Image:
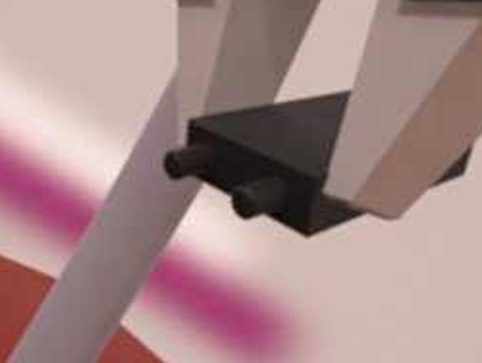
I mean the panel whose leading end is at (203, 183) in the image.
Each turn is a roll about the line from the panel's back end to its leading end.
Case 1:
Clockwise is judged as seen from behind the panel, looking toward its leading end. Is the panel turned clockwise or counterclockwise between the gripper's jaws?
counterclockwise
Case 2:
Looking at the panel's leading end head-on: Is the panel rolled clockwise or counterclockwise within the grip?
clockwise
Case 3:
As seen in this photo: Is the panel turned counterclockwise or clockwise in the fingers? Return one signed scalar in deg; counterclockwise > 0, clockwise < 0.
-7
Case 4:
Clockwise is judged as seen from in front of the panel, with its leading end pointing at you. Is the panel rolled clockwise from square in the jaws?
yes
